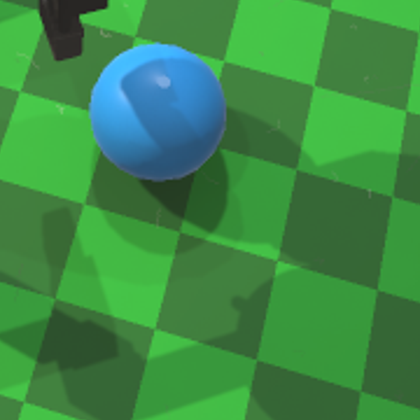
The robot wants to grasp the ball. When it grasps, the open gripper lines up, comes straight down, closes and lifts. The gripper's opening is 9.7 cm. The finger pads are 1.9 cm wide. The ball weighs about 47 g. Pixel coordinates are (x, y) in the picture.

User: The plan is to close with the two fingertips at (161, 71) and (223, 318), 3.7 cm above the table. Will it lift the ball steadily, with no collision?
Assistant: No
